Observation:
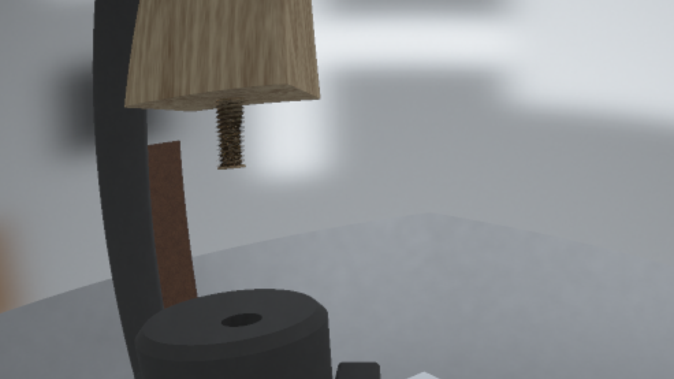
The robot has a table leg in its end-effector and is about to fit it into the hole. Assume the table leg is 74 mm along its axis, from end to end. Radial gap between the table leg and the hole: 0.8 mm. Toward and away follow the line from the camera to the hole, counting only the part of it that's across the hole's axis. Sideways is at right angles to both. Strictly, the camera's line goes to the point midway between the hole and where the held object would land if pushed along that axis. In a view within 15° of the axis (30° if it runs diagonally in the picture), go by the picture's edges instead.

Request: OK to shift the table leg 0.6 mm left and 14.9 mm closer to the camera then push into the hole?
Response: Not yet. Tilt the table leg's back end 2.3° farther from the camera, pivoting on its tip. Then make that move, and guide it straight in.
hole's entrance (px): [241, 319]
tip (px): [231, 168]
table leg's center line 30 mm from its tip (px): [230, 20]
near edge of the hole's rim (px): [242, 326]
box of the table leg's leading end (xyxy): [217, 167, 246, 169]
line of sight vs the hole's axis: 73.2°
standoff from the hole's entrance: 26.5 mm
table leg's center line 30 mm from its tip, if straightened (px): [229, 22]
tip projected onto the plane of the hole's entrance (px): [242, 298]
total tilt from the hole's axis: 2.4°
